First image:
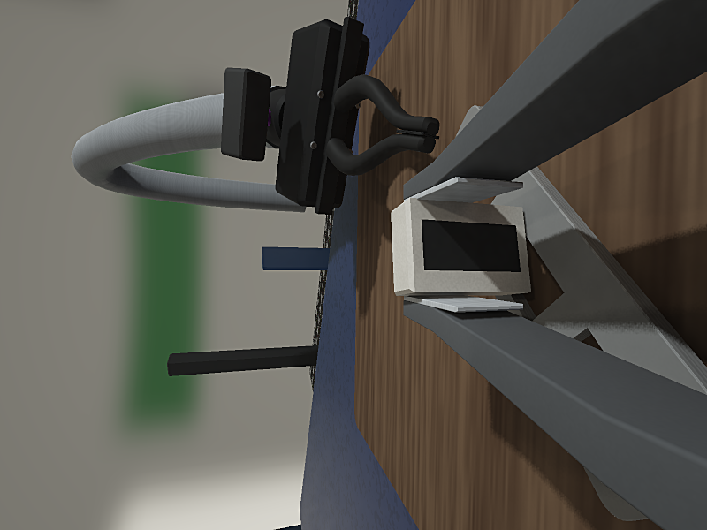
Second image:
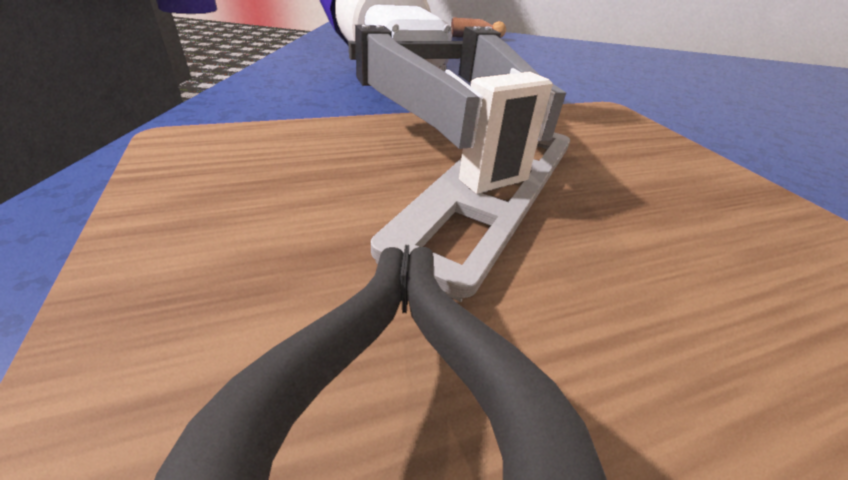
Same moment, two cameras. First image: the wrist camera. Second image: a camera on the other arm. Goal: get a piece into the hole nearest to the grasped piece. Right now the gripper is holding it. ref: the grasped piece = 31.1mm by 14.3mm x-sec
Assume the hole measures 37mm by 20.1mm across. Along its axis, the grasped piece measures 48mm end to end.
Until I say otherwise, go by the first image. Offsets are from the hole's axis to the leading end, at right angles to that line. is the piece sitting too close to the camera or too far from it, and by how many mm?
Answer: too far from the camera, 1.9 mm
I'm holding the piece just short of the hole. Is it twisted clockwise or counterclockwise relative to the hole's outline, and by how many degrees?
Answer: Clockwise, 31.0 degrees.
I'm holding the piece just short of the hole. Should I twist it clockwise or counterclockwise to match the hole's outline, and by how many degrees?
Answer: Counterclockwise, 31.0 degrees.
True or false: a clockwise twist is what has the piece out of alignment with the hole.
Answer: True
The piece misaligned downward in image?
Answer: No
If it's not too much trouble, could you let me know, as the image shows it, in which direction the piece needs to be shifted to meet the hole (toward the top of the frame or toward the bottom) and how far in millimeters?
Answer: Toward the bottom of the frame, 5.8 mm
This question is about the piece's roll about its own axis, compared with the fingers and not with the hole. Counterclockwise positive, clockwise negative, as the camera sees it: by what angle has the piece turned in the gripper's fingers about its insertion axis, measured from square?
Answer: 8.9°
